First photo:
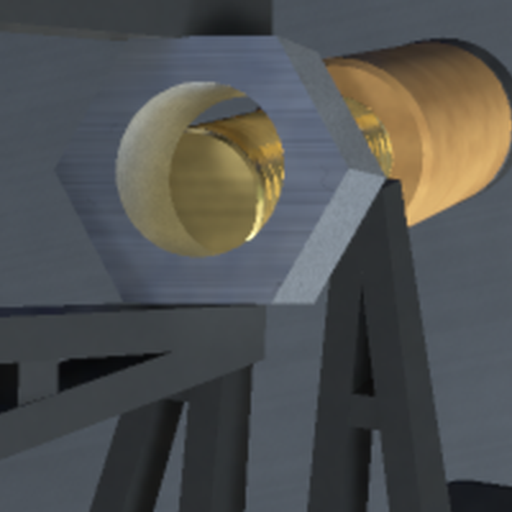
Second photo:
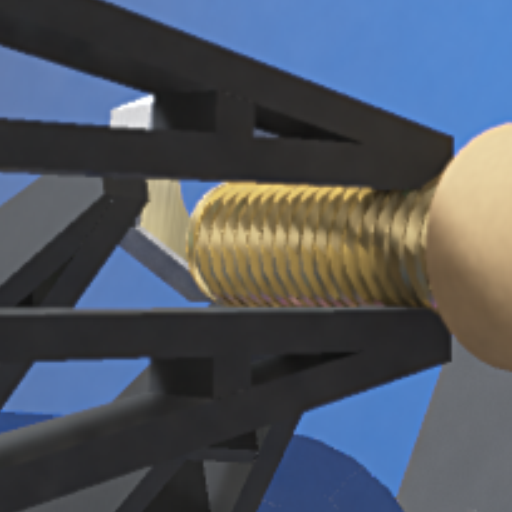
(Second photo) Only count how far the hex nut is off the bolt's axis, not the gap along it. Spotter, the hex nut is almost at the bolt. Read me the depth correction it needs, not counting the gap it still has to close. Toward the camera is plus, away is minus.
+2.6 mm

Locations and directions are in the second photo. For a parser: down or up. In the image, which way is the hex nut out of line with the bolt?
up

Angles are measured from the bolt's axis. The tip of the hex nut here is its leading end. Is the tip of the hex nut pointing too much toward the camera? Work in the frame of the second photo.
Yes
